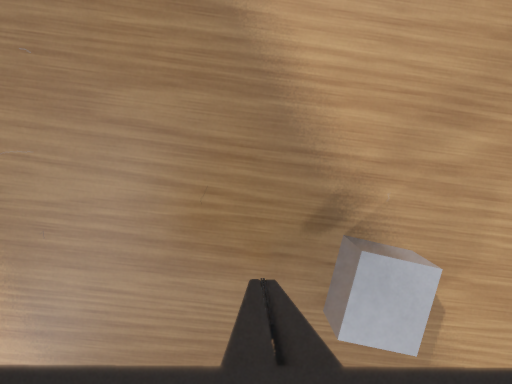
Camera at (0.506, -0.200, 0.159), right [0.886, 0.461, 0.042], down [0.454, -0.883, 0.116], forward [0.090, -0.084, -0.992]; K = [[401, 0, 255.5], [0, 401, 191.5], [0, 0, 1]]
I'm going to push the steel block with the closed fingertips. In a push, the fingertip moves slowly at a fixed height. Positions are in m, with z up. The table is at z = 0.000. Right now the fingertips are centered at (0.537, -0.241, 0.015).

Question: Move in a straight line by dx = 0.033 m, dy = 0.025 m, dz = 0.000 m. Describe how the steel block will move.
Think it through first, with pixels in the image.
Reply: The push goes from (262, 283) to (372, 264).
In the image, it goes mostly right.
The center of mass is at (377, 291).
The push's line passes above the center of mass.
Pushing right, above the center of mass, turns it clockwise.
Answer: It slides, and turns clockwise by about 35° (seen from above).
